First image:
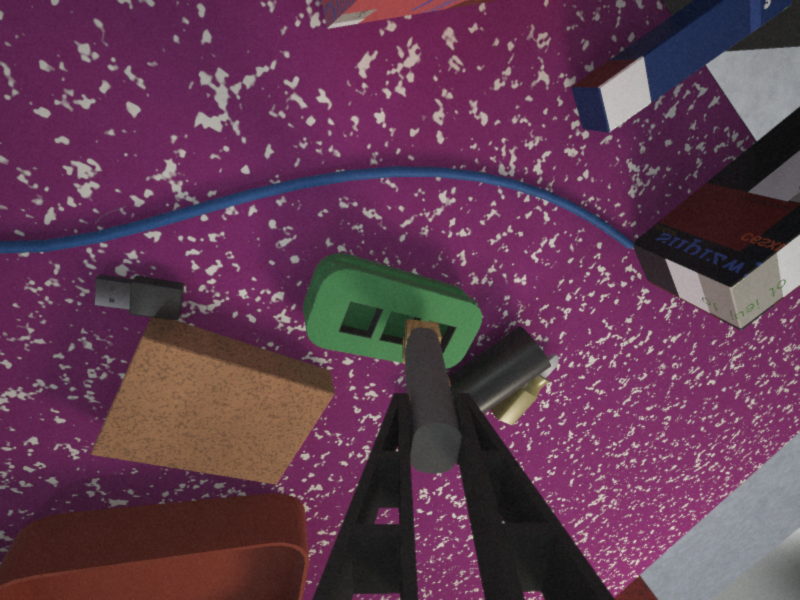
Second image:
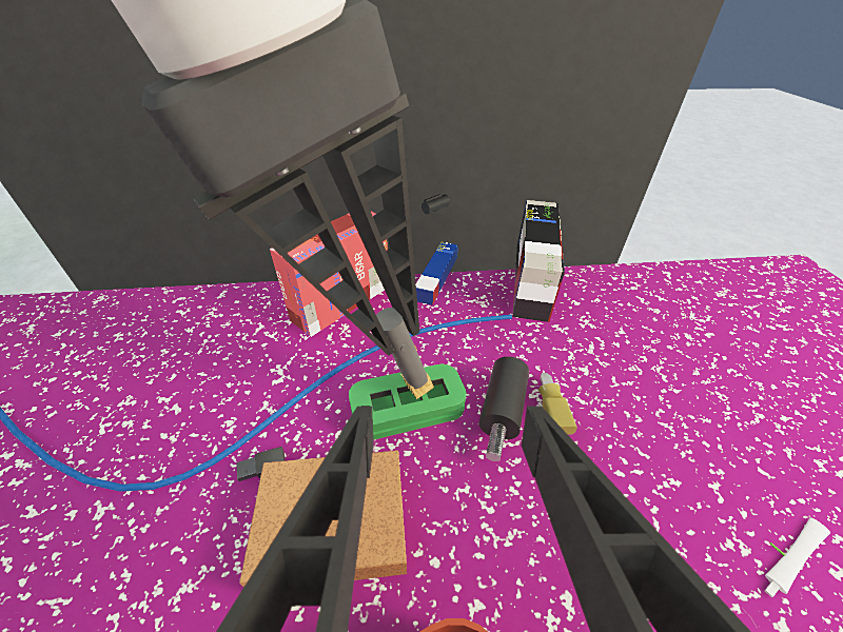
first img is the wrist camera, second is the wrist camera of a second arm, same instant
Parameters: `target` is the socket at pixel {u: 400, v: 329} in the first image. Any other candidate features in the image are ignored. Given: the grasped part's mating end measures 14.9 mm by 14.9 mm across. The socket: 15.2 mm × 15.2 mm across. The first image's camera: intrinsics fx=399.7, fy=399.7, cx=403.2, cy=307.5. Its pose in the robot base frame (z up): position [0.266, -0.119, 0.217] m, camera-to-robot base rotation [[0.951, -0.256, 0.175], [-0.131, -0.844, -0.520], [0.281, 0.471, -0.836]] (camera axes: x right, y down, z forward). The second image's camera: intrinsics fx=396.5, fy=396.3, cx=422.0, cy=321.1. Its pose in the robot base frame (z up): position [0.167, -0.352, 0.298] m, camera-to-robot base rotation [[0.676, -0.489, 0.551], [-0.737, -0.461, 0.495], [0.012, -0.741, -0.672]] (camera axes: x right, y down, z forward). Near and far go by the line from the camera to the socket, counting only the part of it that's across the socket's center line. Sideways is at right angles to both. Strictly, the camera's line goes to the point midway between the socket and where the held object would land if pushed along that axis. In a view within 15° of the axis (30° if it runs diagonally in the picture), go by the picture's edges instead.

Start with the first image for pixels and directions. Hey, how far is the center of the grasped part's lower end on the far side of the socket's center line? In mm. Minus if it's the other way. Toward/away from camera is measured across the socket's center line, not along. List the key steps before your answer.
The first image: tip at [419, 334], socket at [400, 329]
The second image: tip at [420, 387], socket at [409, 394]
Let g be the gap along the axis, d the offset away from the first image's camera, and s the offset to the right in the first image
s ≈ 6.8 mm
In the first image it looks 6.3 mm out along the axis: 0.58 g + 0.81 d - 0.02 s = 6.3
In the second image it looks 5.0 mm out along the axis: 0.61 g - 0.37 d + 0.7 s = 5.0
Solving: g = 3.6 mm, d = 5.3 mm
Answer: 5.3
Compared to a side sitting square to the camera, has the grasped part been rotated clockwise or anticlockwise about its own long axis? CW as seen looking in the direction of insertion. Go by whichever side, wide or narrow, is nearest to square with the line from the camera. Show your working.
Across its tip, its midline runs from [404, 332] to [434, 335]
Square to the camera, that would run from [404, 336] to [434, 332]
So it's rolled about 15° clockwise
Answer: Clockwise
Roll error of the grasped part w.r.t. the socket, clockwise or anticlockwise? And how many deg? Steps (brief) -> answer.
Across its tip, its midline runs from [404, 332] to [434, 335]
Matched to the socket, that would run from [405, 329] to [433, 339]
So it's rolled about 15° anticlockwise
Answer: Anticlockwise, 15°
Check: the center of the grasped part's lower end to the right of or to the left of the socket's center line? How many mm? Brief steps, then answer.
Tip at [419, 334], socket at [400, 329]
Gap along the axis ≈ 3.6 mm
Pushed straight in, it lands at [417, 330]
Its miss has a component of 14.2 px to the right
Scale that way ≈ 2.09 px/mm
Offset = 14.2 / 2.09 = 6.8 mm
Answer: Right, 6.8 mm
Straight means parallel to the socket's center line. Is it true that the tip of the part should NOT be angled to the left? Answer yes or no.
no
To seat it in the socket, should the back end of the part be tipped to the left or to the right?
right
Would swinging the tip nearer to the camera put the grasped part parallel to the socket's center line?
Yes
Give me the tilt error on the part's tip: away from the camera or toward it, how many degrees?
Away from the camera, 12°
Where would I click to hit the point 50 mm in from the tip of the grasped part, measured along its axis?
[428, 397]
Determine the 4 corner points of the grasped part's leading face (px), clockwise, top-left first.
[406, 319], [436, 322], [432, 348], [403, 345]
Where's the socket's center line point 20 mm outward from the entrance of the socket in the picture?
[413, 353]
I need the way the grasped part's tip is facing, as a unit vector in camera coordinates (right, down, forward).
[-0.03, -0.40, 0.92]
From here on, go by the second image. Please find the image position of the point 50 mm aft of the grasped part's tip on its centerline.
[400, 345]
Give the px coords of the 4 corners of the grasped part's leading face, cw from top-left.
[407, 386], [423, 375], [433, 387], [417, 398]
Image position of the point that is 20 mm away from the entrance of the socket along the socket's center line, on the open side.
[409, 376]
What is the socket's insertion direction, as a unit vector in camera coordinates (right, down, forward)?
[-0.01, 0.74, 0.67]
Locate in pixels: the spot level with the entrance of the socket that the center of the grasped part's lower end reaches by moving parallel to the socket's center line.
[420, 390]
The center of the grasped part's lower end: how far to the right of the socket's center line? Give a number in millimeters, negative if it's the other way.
7.9
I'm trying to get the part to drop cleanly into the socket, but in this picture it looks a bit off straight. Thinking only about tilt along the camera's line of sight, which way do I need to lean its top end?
Away from the camera
